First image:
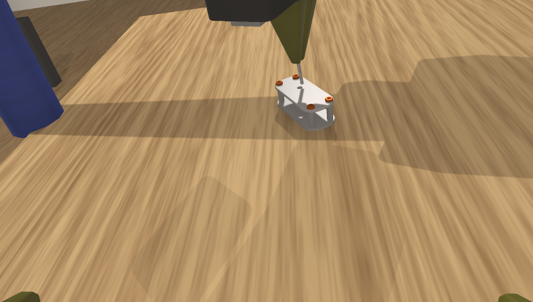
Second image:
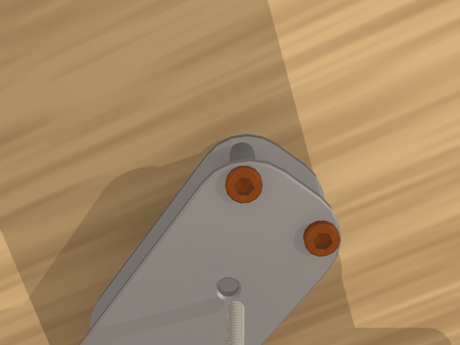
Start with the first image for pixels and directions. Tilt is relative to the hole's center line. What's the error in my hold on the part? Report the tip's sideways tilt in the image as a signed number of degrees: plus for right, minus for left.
5°
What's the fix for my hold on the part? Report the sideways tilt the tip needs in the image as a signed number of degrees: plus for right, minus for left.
-5°
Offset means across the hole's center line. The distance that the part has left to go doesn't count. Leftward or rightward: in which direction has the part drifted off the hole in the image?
Rightward
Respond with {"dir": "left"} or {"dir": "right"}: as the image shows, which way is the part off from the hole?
{"dir": "right"}
